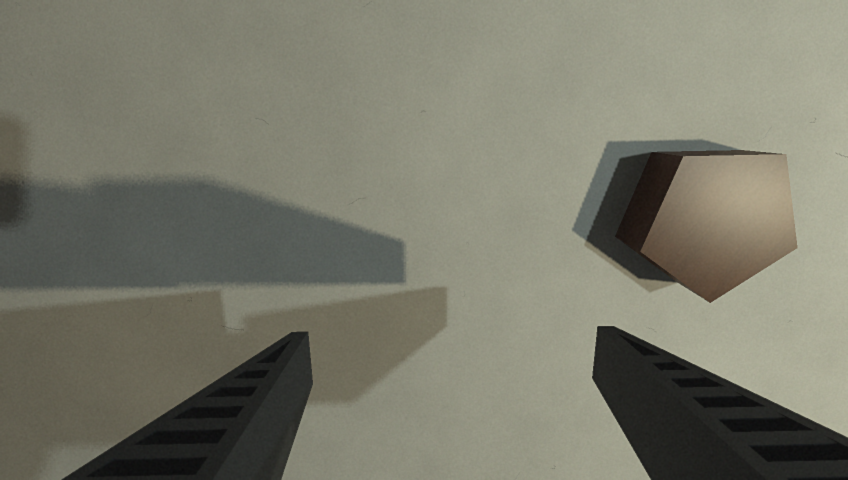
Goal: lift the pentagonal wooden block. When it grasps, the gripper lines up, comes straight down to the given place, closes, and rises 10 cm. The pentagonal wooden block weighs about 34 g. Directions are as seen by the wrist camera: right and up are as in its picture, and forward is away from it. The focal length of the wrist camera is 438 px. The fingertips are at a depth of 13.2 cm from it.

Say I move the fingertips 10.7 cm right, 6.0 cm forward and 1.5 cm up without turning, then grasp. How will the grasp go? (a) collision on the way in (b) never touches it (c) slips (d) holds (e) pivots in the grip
c
